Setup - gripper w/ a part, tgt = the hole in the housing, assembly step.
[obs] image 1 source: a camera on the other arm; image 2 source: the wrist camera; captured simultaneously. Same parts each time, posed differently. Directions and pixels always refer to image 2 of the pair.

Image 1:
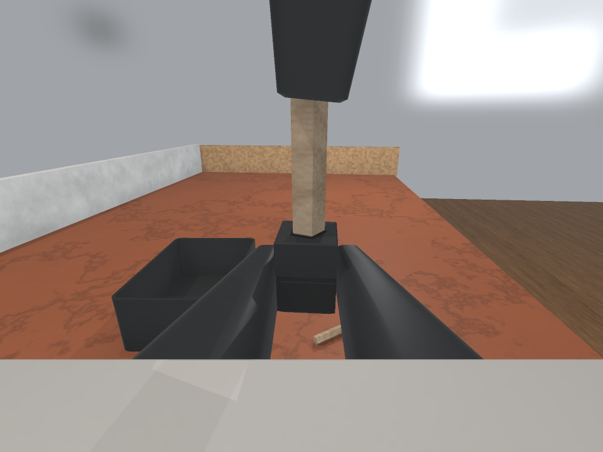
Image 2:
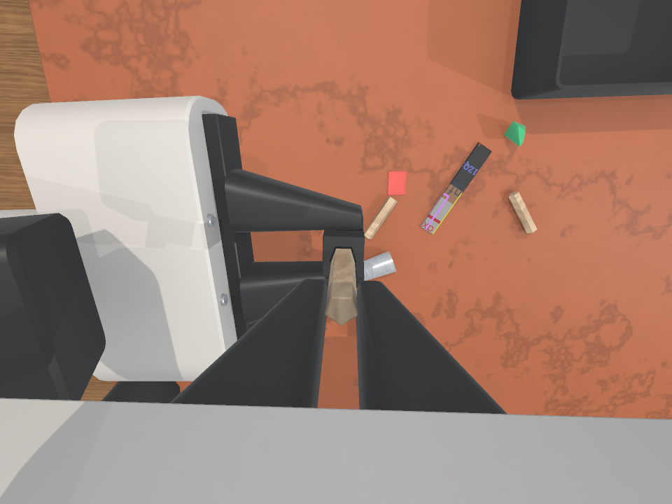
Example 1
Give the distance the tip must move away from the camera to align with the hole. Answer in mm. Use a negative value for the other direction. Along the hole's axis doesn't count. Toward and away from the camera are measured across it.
0.0
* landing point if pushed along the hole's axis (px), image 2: [343, 257]

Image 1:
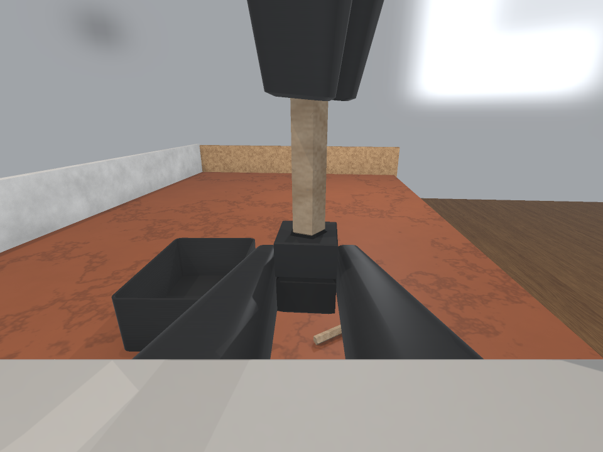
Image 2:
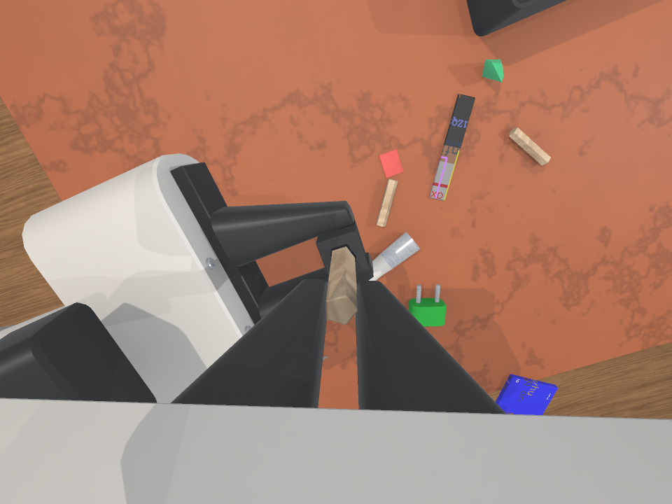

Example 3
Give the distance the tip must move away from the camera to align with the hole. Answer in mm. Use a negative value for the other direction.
0.0
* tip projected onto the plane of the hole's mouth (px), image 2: [342, 256]
